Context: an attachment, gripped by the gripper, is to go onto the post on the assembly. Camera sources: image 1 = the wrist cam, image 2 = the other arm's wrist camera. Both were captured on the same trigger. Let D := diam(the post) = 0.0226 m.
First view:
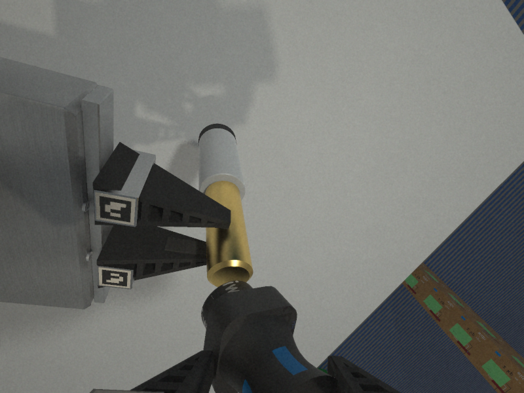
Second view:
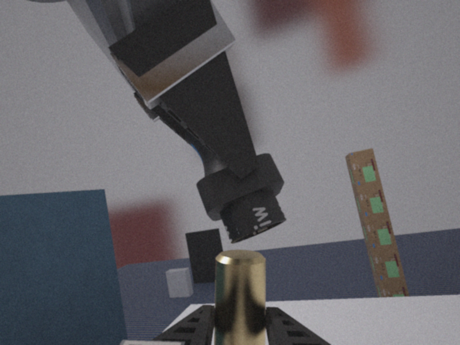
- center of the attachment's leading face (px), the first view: [229, 306]
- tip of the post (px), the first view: [230, 278]
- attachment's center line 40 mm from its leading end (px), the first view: [271, 373]
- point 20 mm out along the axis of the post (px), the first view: [234, 317]
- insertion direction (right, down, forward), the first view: [-0.16, -0.64, 0.75]
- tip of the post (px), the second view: [240, 253]
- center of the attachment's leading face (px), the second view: [259, 232]
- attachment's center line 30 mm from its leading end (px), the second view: [234, 174]
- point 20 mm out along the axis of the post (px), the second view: [241, 209]
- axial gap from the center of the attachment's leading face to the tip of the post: 9.9 mm
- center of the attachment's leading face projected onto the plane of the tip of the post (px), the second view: [258, 254]
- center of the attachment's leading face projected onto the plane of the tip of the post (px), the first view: [227, 287]

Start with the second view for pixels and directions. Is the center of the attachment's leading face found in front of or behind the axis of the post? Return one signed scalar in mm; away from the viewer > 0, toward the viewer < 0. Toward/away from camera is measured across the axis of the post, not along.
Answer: 0.8

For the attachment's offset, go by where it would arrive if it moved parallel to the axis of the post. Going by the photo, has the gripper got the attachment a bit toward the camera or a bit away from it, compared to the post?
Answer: A bit away from the camera, 0.8 mm.

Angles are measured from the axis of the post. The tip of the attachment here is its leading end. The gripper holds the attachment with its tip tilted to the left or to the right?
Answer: The tip is tilted to the right.

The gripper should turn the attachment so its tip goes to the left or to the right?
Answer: So the tip goes to the left.

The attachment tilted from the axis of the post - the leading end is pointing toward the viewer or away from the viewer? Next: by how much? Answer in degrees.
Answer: toward, 13.4°

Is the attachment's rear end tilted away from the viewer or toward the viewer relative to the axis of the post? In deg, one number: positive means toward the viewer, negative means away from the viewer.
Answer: -13.4

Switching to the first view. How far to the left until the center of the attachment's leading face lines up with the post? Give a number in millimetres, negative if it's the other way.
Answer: -2.0

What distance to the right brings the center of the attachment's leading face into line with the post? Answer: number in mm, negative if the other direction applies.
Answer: 2.0
